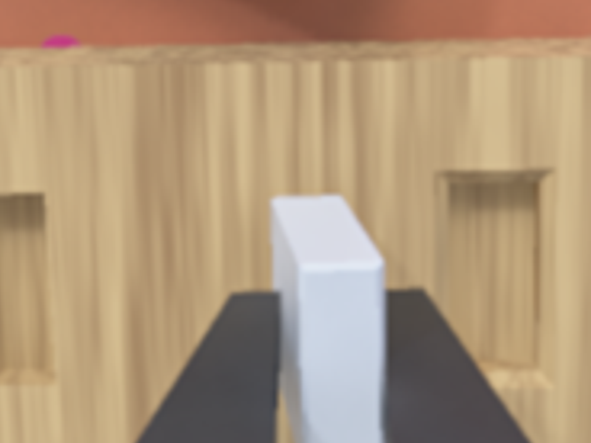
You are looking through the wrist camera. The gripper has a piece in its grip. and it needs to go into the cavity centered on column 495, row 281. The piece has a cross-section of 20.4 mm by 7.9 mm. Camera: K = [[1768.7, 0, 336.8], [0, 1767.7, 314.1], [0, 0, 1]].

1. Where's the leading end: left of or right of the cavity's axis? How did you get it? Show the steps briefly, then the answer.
Leading end at (307, 283), cavity at (495, 281)
Gap along the axis ≈ 8.3 mm
Pushed straight in, it lands at (307, 268)
Its miss has a component of 187.5 px left
Scale that way ≈ 8.34 px/mm
Offset = 187.5 / 8.34 = 22.5 mm
Answer: Left

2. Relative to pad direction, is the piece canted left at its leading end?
Yes

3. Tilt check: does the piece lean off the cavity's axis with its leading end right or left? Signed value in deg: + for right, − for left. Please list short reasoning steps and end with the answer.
Leading end at (307, 283)
30 mm back along its center line: (334, 348)
If it were straight, that would be at (305, 352)
The difference has a component of 29.4 px right
At about 10.14 px/mm, that's 29.4 / 10.14 = 2.9 mm
Its back end leans asin(2.9 / 30) = 6° that way, so its leading end points left
Answer: -6

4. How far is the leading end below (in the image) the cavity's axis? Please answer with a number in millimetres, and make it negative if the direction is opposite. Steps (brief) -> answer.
Leading end at (307, 283), cavity at (495, 281)
Gap along the axis ≈ 8.3 mm
Pushed straight in, it lands at (307, 268)
Its miss has a component of 13.4 px up in the image
Scale that way ≈ 8.14 px/mm
Offset = 13.4 / 8.14 = 1.6 mm
Answer: -1.6

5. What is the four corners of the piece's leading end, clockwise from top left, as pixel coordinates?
(275, 202), (334, 200), (337, 363), (280, 365)

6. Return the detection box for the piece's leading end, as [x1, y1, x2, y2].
[275, 200, 337, 365]

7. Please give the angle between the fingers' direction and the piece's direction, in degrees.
9

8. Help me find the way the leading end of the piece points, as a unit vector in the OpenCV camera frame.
[-0.11, -0.23, 0.97]

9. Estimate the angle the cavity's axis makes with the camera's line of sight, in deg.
14

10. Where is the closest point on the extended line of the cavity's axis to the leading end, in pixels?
(502, 297)

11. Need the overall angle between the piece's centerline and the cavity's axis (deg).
6
